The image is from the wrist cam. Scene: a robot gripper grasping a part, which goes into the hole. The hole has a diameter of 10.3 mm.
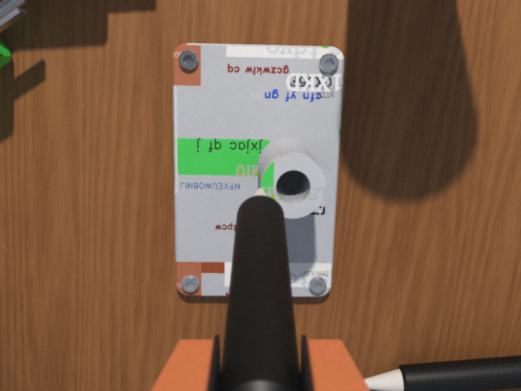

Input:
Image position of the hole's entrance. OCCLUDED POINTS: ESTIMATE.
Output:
(293, 187)
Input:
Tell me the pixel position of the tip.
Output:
(260, 191)
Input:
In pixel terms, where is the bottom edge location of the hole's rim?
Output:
(293, 203)
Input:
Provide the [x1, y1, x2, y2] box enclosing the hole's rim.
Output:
[276, 170, 310, 203]
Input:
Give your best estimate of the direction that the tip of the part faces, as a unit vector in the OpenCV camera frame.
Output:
[0.00, -0.35, 0.94]
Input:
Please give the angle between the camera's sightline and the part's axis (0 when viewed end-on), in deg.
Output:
20.0
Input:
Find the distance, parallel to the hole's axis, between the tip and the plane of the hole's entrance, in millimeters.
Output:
Unclear when looking along the axis: about 0 to 13 mm. A side view would settle it.
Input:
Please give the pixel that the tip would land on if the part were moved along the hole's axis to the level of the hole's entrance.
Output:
(259, 186)
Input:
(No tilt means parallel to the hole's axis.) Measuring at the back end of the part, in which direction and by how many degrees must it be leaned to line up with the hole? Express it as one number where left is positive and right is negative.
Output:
-1.6°
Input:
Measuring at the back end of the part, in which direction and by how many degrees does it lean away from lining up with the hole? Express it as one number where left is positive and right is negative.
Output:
+1.6°
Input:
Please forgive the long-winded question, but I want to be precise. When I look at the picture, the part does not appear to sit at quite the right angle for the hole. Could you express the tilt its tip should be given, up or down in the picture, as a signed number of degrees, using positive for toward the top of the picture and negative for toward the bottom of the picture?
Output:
-6.3°
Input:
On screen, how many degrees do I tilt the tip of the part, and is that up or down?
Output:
6.3°, down
